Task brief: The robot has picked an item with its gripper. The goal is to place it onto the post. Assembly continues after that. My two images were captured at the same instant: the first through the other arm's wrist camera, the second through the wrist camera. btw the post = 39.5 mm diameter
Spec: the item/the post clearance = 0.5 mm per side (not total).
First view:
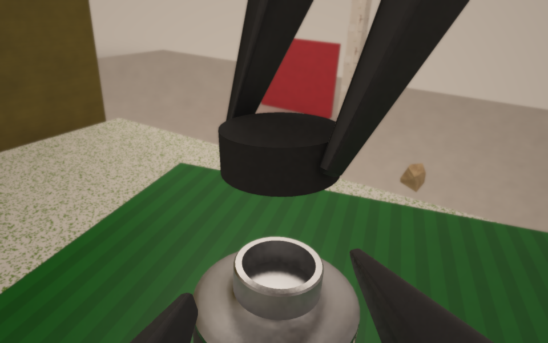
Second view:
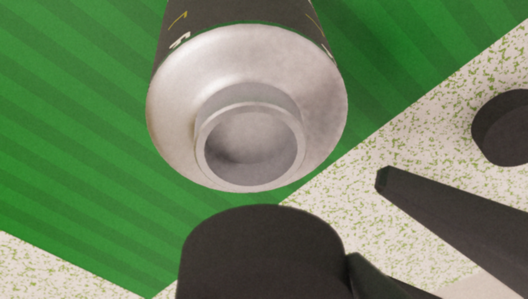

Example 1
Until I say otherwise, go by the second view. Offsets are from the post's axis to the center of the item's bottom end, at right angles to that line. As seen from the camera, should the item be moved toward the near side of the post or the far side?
near
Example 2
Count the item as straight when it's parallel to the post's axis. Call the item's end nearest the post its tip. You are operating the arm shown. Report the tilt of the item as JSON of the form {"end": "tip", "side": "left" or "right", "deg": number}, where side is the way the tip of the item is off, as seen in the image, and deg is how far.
{"end": "tip", "side": "right", "deg": 4}
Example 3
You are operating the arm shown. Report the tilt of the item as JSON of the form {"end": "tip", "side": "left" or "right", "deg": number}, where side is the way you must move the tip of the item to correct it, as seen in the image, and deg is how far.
{"end": "tip", "side": "left", "deg": 4}
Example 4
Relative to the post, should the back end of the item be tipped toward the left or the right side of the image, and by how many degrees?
Toward the right side, 4 degrees
